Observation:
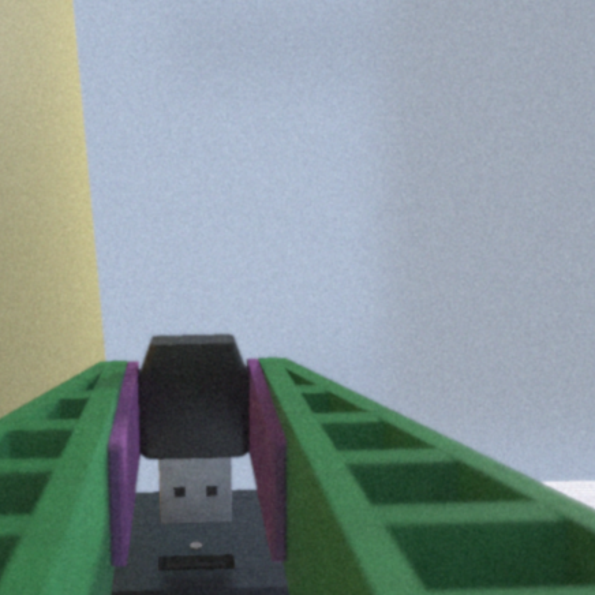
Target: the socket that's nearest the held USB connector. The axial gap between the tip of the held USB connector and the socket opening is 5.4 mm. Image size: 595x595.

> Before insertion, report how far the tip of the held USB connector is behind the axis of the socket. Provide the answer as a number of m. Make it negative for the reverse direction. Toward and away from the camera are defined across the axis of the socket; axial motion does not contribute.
0.005
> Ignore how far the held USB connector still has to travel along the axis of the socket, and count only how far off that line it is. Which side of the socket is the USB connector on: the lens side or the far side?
the far side
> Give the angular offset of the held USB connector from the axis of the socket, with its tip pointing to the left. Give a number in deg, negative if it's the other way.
0.0
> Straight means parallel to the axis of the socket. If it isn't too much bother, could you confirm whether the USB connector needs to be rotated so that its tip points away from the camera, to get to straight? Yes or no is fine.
No
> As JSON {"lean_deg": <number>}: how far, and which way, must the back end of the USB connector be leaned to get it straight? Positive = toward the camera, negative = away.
{"lean_deg": -3.0}
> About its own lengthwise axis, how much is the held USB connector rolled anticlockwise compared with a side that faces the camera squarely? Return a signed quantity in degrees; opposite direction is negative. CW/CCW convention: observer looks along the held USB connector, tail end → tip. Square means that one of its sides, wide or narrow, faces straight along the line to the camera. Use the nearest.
0.6
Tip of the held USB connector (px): [195, 517]
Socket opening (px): [196, 562]
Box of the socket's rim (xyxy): [157, 554, 235, 570]
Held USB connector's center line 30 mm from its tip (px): [192, 344]
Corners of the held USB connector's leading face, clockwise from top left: [160, 512], [230, 510], [232, 523], [159, 524]
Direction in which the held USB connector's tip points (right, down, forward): [0.01, 0.99, 0.15]
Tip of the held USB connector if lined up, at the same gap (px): [195, 530]
